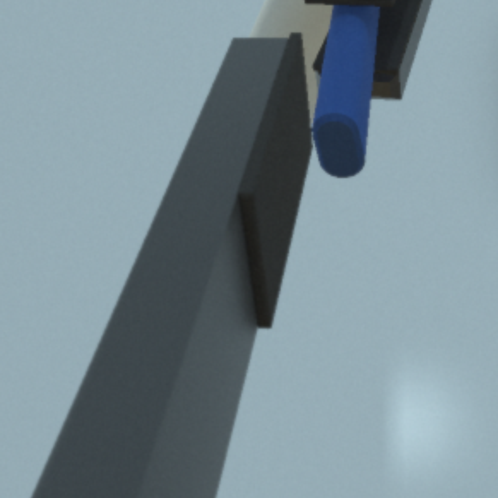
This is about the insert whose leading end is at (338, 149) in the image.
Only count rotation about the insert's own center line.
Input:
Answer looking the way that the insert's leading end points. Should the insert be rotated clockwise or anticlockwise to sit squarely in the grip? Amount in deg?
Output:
5° anticlockwise
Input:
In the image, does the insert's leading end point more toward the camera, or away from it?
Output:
toward
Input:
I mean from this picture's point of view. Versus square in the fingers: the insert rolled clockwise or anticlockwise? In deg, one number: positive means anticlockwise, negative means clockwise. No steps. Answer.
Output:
5
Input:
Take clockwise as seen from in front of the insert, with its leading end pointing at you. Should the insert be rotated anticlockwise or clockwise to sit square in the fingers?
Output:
clockwise
